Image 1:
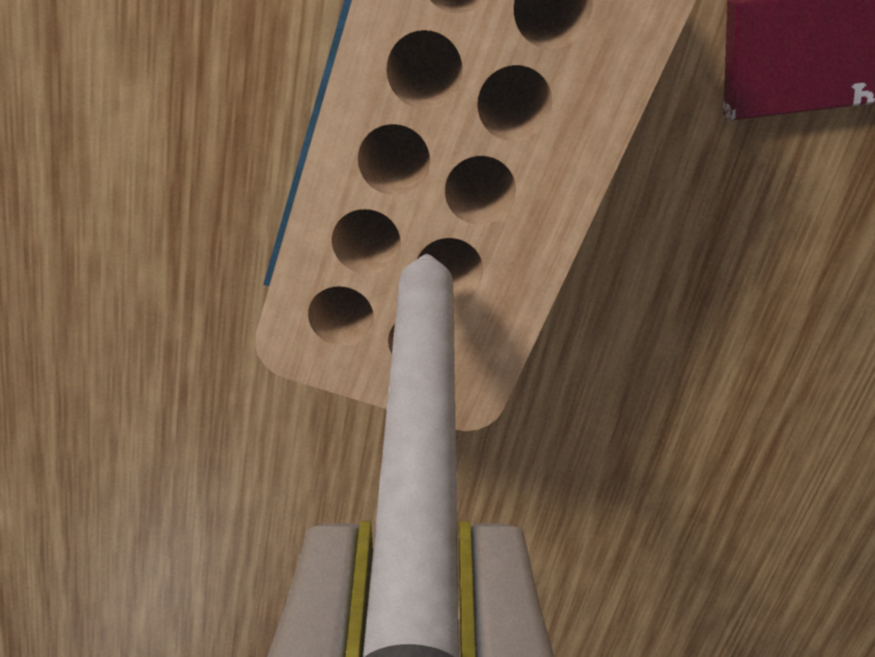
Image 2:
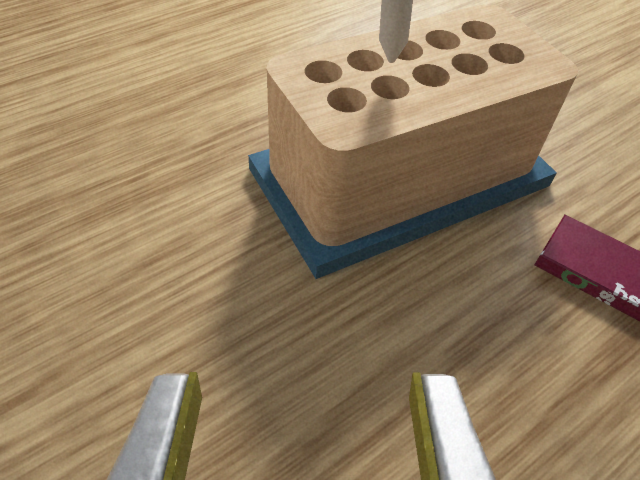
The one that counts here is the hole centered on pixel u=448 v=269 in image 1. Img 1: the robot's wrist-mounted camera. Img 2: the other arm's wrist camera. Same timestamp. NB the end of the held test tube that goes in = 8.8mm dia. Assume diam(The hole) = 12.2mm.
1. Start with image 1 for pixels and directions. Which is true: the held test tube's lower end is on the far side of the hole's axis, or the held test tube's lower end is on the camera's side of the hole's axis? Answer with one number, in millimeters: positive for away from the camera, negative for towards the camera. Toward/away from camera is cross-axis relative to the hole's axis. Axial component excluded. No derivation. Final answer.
-4
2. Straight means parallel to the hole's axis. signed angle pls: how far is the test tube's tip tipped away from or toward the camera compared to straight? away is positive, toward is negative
-6.1°
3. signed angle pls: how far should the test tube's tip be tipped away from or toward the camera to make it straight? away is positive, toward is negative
+6.1°
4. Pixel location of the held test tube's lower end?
[427, 260]
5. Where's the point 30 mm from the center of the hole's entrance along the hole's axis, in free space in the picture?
[450, 350]
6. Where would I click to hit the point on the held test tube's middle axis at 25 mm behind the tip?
[423, 343]
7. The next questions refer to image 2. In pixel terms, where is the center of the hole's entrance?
[390, 87]
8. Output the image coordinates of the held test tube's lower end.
[391, 60]
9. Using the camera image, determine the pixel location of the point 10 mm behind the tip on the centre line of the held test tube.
[394, 33]
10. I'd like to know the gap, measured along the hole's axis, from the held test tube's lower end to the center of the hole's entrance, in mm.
6
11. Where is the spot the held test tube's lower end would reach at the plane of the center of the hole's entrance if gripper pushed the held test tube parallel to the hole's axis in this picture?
[388, 76]
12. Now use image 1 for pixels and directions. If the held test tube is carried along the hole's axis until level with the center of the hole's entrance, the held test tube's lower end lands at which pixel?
[427, 247]
